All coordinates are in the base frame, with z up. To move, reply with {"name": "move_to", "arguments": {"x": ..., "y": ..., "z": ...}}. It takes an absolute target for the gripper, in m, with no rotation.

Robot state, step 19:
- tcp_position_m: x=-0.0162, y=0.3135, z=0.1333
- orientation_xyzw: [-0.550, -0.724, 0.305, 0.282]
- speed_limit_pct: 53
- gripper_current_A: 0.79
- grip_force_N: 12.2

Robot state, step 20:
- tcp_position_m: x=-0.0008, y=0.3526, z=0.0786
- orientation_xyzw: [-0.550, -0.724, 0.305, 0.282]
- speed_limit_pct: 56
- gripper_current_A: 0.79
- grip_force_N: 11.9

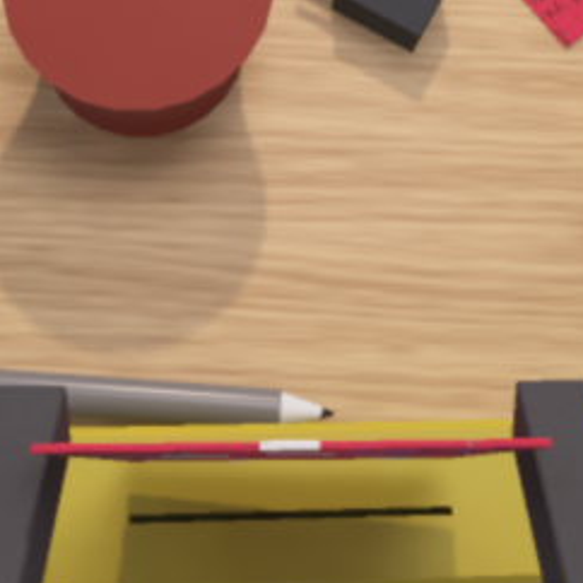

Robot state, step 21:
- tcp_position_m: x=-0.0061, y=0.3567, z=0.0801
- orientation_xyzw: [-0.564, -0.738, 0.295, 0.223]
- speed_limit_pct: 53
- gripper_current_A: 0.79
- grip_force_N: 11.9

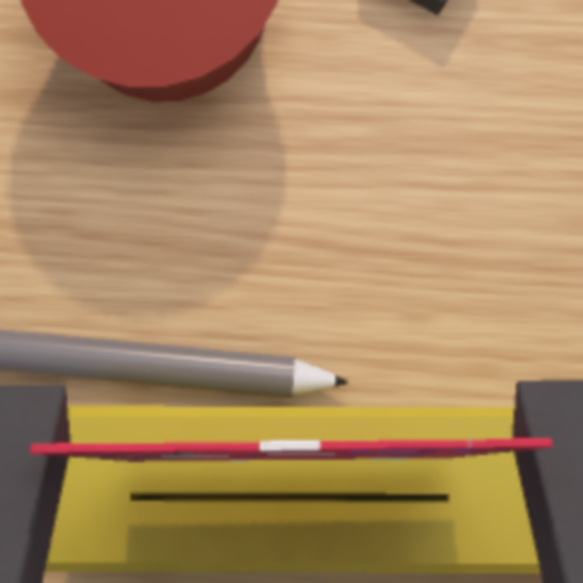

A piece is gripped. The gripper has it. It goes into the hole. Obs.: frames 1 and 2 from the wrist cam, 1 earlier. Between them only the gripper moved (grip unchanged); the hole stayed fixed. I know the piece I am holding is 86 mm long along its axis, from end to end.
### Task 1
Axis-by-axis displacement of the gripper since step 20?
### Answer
x=-0.0053, y=0.0041, z=0.0015

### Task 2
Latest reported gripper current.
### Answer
0.79 A
